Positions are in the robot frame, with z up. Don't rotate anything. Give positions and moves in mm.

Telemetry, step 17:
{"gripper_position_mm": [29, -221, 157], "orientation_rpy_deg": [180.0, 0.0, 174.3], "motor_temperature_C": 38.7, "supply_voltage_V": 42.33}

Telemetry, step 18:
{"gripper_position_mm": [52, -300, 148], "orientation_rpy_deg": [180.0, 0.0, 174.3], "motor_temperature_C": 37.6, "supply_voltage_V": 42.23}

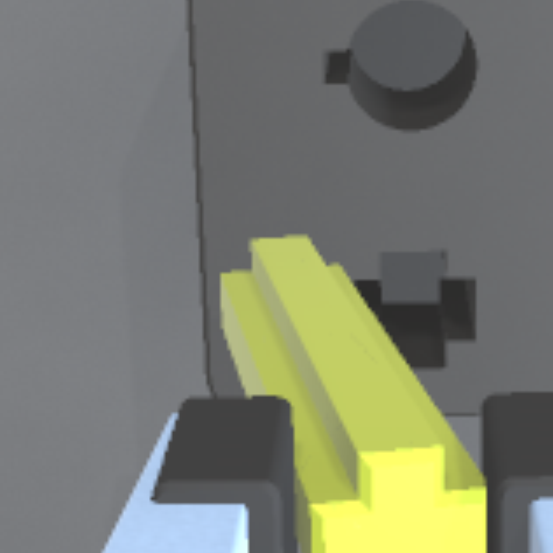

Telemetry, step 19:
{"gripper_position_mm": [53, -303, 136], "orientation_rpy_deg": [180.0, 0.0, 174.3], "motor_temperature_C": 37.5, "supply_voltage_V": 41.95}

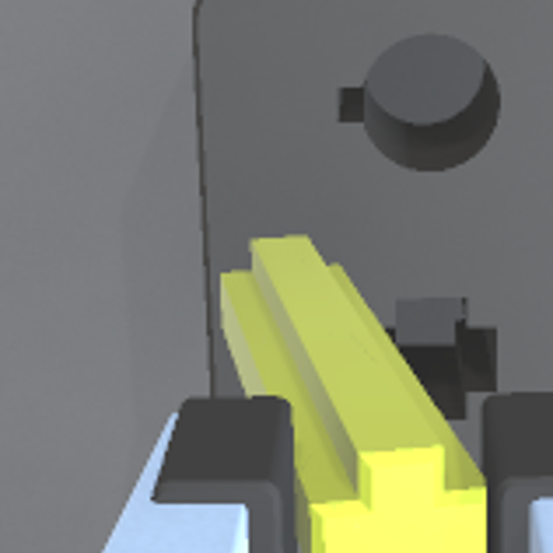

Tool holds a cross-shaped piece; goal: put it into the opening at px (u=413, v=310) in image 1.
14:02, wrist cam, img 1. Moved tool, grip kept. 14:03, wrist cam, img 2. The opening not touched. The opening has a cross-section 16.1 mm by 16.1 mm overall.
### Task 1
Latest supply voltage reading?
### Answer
41.95 V
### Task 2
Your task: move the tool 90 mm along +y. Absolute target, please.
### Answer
[53, -213, 136]
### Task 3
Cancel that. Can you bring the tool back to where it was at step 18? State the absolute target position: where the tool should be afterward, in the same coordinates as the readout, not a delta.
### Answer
[52, -300, 148]
